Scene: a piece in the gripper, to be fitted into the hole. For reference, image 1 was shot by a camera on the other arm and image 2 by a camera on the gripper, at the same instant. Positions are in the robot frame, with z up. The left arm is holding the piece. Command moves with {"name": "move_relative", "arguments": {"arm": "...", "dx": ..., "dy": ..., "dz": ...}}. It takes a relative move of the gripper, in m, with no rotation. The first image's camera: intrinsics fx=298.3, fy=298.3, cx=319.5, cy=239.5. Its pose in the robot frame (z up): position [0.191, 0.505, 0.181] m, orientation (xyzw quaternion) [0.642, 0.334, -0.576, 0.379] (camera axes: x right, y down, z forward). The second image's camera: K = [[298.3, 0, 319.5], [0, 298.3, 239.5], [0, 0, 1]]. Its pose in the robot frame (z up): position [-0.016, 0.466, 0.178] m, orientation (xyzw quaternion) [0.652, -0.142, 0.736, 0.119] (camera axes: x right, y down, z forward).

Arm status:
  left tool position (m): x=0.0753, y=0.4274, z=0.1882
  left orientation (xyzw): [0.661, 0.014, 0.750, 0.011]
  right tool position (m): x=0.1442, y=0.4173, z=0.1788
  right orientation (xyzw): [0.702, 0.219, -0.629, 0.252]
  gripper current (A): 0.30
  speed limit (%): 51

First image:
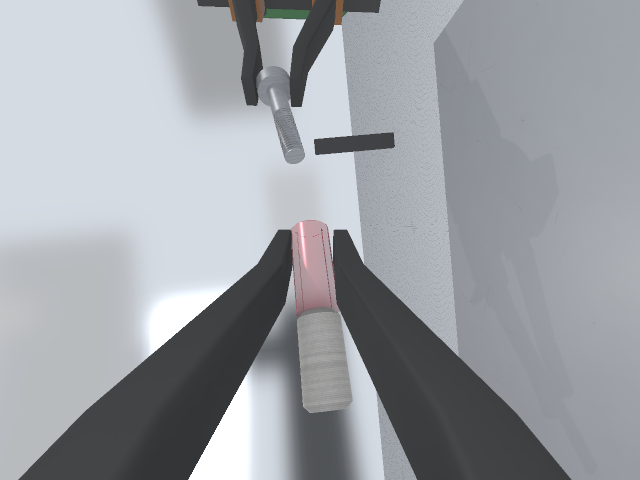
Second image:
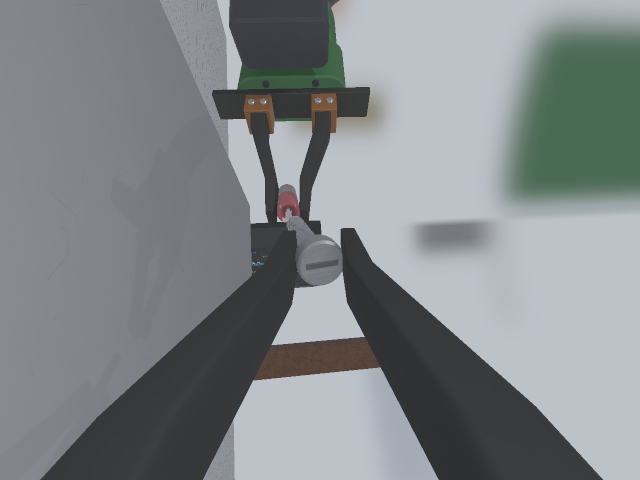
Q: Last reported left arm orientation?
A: [0.661, 0.014, 0.750, 0.011]
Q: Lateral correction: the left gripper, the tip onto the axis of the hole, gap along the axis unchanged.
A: {"name": "move_relative", "arguments": {"arm": "left", "dx": 0.0000, "dy": -0.0029, "dz": -0.0024}}
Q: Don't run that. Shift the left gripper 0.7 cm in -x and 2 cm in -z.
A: {"name": "move_relative", "arguments": {"arm": "left", "dx": -0.0070, "dy": 0.0000, "dz": -0.0200}}
